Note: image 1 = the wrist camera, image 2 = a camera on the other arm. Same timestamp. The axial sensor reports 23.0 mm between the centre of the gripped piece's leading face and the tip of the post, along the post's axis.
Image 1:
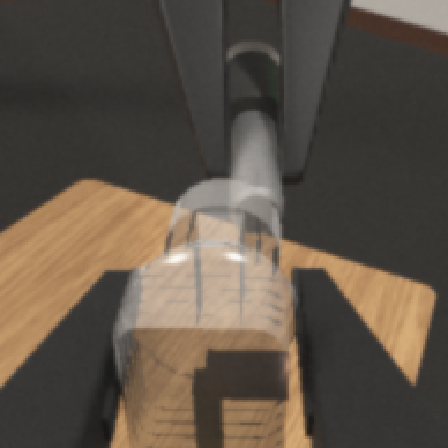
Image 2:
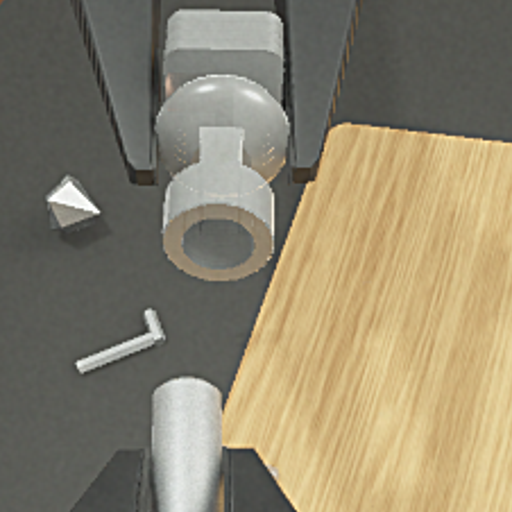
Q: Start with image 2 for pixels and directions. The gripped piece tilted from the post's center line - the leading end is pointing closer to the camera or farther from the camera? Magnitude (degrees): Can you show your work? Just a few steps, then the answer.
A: Leading end at (218, 245)
30 mm back along its center line: (223, 125)
If it were straight, that would be at (215, 126)
The difference has a component of 1.6 px closer to the camera
At about 4.46 px/mm, that's 1.6 / 4.46 = 0.4 mm
Its back end leans asin(0.4 / 30) = 1° that way, so its leading end points farther from the camera
Answer: Farther, 1°

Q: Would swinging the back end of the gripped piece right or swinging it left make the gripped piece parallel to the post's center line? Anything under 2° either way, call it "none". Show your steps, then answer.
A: Leading end at (218, 245)
30 mm back along its center line: (223, 125)
If it were straight, that would be at (215, 126)
The difference has a component of 7.6 px right
At about 5.16 px/mm, that's 7.6 / 5.16 = 1.5 mm
Its back end leans asin(1.5 / 30) = 3° that way, so its leading end points left
Answer: Left

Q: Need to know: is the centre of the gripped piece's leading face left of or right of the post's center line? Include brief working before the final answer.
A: Leading end at (218, 245), post at (187, 391)
Gap along the axis ≈ 23.0 mm
Pushed straight on, it lands at (220, 354)
Its miss has a component of 33.5 px right
Scale that way ≈ 5.92 px/mm
Offset = 33.5 / 5.92 = 5.7 mm
Answer: Right

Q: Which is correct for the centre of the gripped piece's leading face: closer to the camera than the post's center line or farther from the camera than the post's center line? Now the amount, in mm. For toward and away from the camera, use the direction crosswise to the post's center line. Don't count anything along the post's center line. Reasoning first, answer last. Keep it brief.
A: Image 2: leading end at (218, 245), post at (187, 391)
Image 1: leading end at (226, 226), post at (256, 213)
Let g be the gap along the axis, d the offset away from image 2's camera, and s the offset to the right in image 2
s ≈ 5.7 mm
In image 2 it looks 25.7 mm out along the axis: 0.85 g - 0.52 d + 0.01 s = 25.7
In image 1 it looks 2.1 mm out along the axis: 0.52 g + 0.86 d = 2.1
Solving: g = 23.1 mm, d = -11.5 mm
Answer: Closer, 11.5 mm
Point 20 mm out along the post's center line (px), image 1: (258, 267)
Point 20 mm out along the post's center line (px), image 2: (187, 300)
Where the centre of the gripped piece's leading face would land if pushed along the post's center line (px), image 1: (228, 167)

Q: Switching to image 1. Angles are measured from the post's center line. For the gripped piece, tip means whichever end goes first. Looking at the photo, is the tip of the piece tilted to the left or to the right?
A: To the right.
